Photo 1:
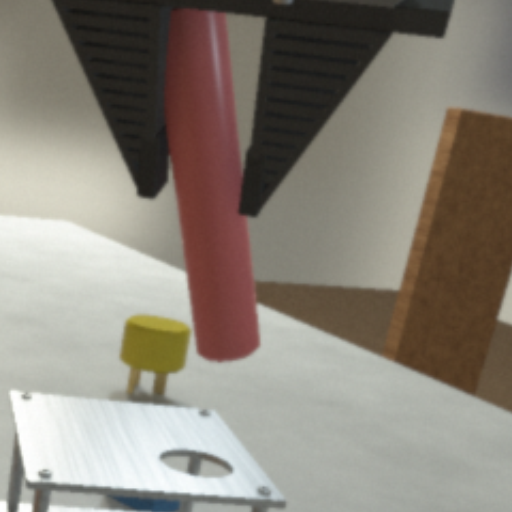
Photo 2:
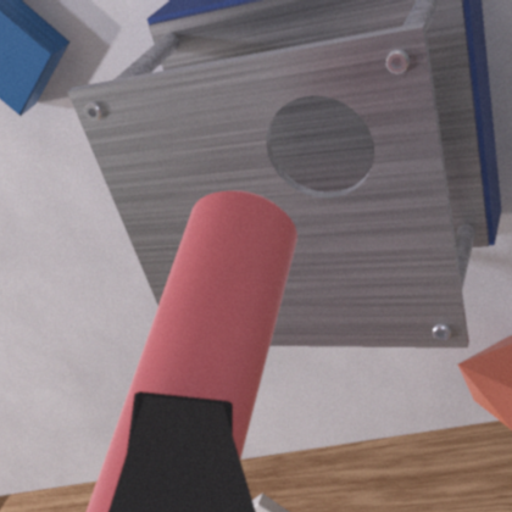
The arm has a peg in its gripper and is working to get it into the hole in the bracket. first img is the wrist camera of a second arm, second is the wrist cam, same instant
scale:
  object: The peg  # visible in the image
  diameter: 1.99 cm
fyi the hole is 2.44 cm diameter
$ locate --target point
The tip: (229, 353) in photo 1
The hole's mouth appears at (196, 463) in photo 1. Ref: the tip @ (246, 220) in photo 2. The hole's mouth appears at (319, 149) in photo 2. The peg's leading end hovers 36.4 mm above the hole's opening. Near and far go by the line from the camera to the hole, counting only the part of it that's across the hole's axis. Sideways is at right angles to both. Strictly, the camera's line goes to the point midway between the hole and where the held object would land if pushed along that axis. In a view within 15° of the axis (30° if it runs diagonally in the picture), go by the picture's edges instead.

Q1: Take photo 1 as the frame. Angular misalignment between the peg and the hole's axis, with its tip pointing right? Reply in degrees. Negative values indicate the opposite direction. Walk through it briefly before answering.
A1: Tip at (229, 353)
50 mm back along its center line: (209, 190)
If it were straight, that would be at (262, 188)
The difference has a component of 51.2 px left
At about 3.44 px/mm, that's 51.2 / 3.44 = 14.9 mm
Its tail end leans asin(14.9 / 50) = 17° that way, so its tip points right
Answer: 17
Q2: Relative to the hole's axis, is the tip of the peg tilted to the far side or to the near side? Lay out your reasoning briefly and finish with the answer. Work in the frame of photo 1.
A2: If it were straight, the peg would be seen about 77° from end-on
It's seen about 72° from end-on
Its tail end leans 77 - 72 = 5° to the near side, so its tip points to the far side
Answer: Far side
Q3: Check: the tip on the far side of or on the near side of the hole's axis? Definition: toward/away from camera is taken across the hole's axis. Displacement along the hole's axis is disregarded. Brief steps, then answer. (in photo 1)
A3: Photo 1: tip at (229, 353), hole at (196, 463)
Photo 2: tip at (246, 220), hole at (319, 149)
Let g be the gap along the axis, d the offset away from photo 1's camera, and s the offset to the right in photo 1
s ≈ 3.4 mm
In photo 1 it looks 35.6 mm out along the axis: 0.94 g + 0.34 d = 35.6
In photo 2 it looks -5.0 mm across the axis (right is positive): -0.93 d - 0.37 s = -5.0
Solving: g = 36.4 mm, d = 4.0 mm
Answer: Far side
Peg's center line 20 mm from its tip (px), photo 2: (219, 309)
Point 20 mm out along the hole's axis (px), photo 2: (292, 195)
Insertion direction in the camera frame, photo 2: [0.36, -0.63, 0.69]
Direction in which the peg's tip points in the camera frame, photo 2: [0.25, -0.84, 0.48]
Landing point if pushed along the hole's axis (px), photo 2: (302, 131)
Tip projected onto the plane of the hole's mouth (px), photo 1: (207, 461)
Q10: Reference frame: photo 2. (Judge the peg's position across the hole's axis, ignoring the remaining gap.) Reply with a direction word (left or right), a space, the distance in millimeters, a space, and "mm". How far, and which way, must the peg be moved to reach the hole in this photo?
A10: right 5.0 mm
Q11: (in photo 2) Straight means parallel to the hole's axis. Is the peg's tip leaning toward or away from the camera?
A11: It's leaning toward the camera.
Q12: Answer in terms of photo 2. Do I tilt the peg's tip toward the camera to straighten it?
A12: No.
